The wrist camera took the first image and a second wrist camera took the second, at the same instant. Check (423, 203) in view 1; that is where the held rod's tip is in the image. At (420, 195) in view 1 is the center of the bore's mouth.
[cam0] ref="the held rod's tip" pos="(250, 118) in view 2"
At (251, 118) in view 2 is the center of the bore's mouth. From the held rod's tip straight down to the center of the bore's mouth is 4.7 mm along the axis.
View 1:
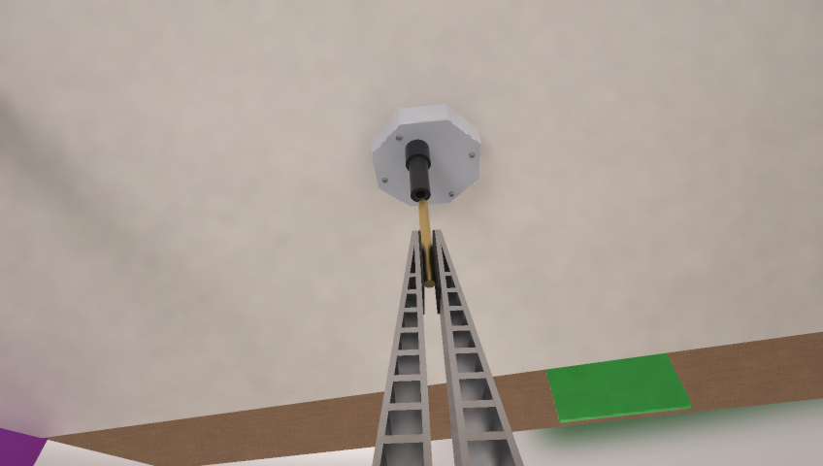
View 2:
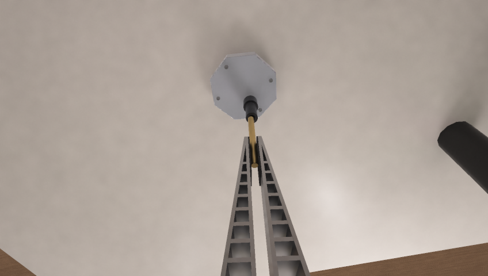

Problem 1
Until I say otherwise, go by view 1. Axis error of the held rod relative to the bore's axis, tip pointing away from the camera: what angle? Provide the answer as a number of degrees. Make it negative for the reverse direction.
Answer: 9

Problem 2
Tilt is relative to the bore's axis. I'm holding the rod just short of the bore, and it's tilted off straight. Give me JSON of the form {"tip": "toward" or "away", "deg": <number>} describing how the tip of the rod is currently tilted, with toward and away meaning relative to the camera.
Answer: {"tip": "away", "deg": 9}

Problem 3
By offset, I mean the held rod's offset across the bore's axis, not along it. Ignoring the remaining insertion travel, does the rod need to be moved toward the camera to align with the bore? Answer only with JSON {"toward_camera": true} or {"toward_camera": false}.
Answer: {"toward_camera": true}

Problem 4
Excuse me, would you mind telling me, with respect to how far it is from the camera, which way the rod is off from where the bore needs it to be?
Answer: Too far from the camera
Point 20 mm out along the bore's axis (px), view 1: (422, 221)
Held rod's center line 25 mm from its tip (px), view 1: (425, 232)
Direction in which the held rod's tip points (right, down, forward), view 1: [-0.02, -0.64, 0.77]
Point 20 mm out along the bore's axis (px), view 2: (252, 127)
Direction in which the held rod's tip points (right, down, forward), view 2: [-0.02, -0.63, 0.78]
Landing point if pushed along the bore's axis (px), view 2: (250, 116)
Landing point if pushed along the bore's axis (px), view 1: (422, 197)
